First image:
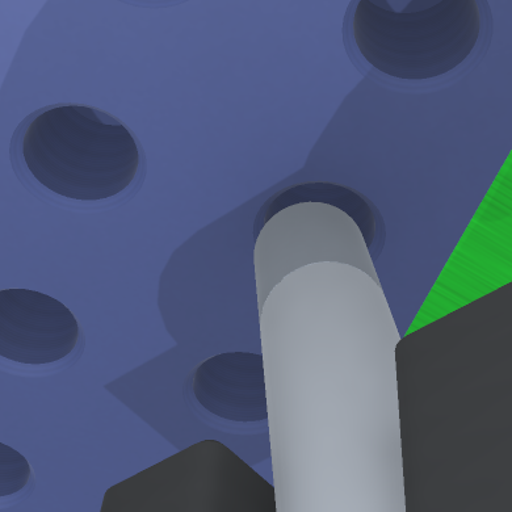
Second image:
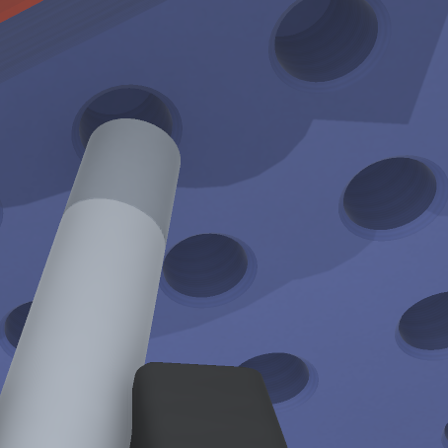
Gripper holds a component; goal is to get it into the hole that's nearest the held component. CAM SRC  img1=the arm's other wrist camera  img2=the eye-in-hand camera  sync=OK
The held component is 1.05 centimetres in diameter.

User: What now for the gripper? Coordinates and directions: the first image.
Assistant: Tilt the component's back end 6.7 degrees left and 17.5 degrees away from the camera, pivoting on its tip. Move the component 1 mm right. Then guide it straight in.
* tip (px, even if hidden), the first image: (309, 253)
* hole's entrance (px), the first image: (319, 234)
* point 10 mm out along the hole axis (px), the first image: (317, 311)
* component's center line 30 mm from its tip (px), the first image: (356, 462)
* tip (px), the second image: (133, 153)
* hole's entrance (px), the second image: (126, 133)
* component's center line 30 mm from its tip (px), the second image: (70, 393)
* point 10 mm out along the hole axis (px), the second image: (138, 184)
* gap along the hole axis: 3 mm
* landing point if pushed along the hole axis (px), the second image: (130, 138)
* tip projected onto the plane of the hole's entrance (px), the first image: (310, 231)
